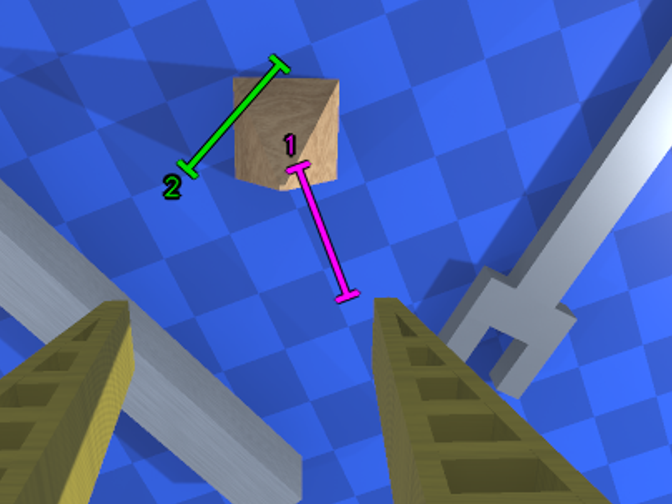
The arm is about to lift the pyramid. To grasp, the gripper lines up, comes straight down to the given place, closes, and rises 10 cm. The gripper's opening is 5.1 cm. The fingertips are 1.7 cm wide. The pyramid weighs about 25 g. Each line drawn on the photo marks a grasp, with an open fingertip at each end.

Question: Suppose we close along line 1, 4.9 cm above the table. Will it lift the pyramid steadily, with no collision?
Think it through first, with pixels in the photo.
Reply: Open fingertips: [298, 167] and [347, 296]
Way in: a finger hits the pyramid at [285, 190].
Answer: No.
